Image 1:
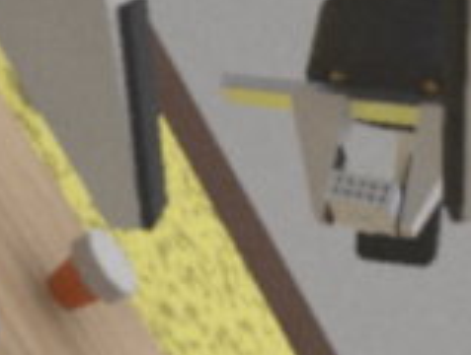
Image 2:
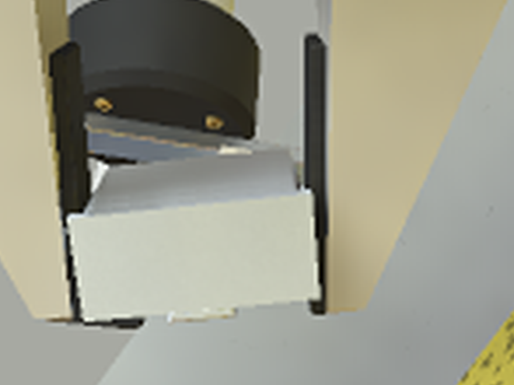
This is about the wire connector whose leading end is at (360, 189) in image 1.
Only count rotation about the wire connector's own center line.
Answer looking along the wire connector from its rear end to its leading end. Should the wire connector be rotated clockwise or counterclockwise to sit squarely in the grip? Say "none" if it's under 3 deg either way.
Clockwise

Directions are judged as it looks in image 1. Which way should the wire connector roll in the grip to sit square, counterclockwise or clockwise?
Counterclockwise

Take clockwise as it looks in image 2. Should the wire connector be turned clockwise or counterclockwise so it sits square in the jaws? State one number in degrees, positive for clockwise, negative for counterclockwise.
4
